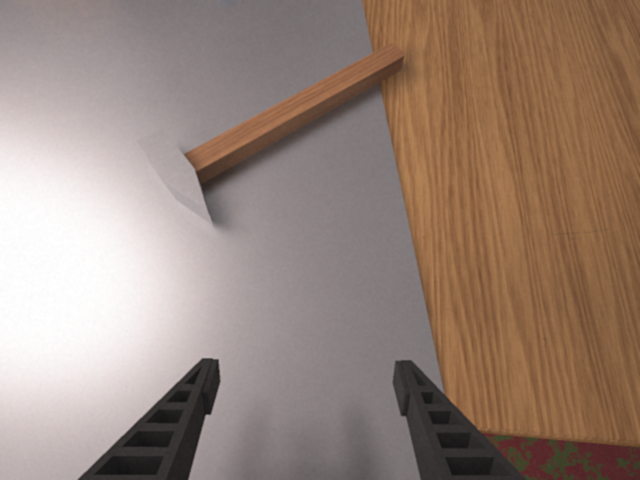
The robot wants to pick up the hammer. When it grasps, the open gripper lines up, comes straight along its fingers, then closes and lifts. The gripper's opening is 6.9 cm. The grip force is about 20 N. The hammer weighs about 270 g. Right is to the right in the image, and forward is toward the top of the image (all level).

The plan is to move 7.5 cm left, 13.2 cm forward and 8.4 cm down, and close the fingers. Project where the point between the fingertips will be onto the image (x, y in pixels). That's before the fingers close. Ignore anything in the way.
(205, 199)

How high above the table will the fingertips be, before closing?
0.9 cm

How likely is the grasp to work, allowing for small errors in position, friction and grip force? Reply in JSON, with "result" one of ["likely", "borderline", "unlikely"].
{"result": "likely"}

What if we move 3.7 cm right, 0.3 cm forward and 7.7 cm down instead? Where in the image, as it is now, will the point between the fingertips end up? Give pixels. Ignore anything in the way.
(372, 387)

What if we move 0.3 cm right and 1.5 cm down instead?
(314, 376)

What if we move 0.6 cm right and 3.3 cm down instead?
(320, 382)

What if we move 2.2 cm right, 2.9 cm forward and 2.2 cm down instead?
(354, 315)
